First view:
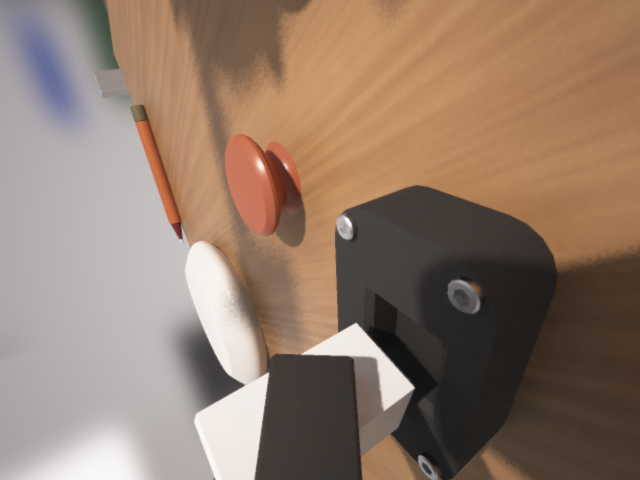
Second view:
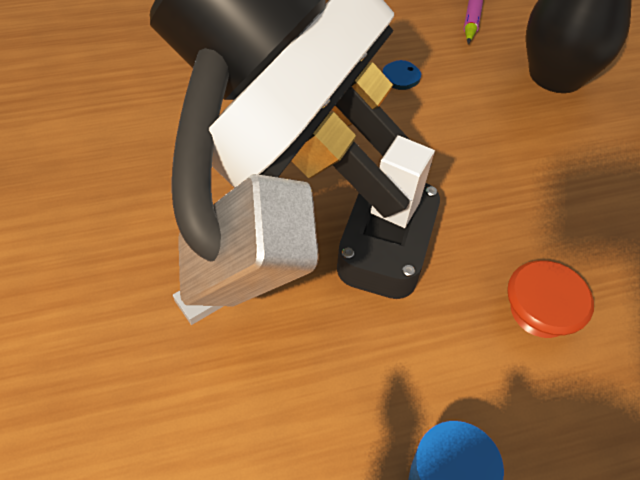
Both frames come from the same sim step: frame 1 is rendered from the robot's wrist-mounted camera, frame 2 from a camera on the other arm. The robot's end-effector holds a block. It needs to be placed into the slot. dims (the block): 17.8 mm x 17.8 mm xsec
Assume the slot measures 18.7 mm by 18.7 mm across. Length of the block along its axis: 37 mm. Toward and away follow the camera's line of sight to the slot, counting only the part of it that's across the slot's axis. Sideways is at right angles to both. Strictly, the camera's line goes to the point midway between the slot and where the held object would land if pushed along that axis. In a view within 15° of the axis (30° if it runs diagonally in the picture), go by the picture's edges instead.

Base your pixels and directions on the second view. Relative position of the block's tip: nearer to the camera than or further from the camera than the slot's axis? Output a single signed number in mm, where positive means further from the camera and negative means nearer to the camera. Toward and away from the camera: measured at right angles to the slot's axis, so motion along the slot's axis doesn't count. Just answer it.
+7
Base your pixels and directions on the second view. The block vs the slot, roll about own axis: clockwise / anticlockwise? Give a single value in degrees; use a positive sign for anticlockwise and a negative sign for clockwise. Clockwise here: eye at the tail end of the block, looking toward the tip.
-10.1
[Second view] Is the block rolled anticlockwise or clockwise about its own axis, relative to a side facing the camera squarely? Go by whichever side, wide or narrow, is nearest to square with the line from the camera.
clockwise
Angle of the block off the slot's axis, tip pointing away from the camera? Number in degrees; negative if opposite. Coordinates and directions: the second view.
-0.8
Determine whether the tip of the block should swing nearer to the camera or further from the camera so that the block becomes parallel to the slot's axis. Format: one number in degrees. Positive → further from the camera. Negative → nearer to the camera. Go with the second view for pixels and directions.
+0.8
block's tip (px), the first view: [379, 373]
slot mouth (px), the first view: [398, 350]
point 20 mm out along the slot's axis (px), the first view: [322, 401]
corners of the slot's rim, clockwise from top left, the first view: [369, 294], [439, 346], [428, 409], [367, 353]
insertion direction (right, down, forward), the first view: [0.82, -0.33, 0.47]
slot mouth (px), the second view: [387, 222]
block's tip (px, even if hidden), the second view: [395, 208]
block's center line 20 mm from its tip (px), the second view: [401, 181]
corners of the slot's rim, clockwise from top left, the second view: [373, 203], [410, 213], [401, 242], [363, 232]
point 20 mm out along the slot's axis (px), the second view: [392, 195]
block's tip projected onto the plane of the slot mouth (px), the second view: [394, 213]
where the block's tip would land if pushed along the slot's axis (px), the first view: [390, 366]
